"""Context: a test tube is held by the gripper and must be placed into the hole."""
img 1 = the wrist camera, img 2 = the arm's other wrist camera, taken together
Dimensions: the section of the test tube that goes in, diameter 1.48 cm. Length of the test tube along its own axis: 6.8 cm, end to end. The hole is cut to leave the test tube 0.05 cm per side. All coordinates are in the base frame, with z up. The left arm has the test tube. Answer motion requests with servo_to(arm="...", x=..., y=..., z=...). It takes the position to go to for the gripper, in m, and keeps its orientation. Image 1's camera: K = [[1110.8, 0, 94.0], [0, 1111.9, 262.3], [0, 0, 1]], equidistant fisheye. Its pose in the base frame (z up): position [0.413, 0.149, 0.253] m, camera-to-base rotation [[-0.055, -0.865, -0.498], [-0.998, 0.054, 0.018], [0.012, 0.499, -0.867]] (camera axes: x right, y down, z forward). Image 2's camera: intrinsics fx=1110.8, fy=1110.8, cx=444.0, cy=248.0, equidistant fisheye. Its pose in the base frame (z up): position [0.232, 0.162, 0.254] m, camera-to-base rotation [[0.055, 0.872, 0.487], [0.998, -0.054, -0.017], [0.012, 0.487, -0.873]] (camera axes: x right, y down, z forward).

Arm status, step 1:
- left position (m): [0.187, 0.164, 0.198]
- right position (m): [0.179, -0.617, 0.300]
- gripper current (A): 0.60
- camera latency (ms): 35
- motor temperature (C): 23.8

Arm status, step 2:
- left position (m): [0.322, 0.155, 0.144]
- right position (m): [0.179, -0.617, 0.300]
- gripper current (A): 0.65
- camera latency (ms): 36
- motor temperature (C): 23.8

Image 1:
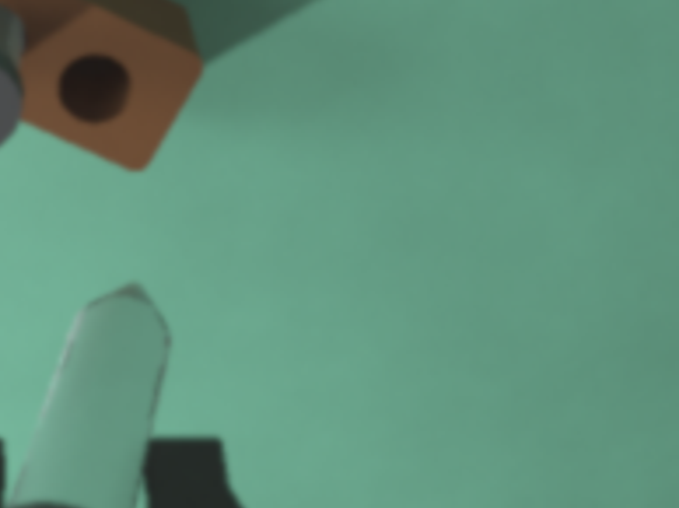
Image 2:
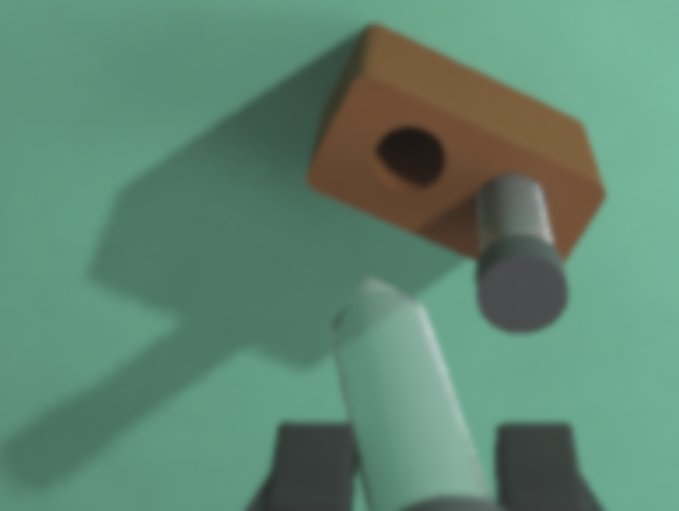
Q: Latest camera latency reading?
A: 36 ms
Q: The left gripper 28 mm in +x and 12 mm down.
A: servo_to(arm="left", x=0.350, y=0.155, z=0.132)
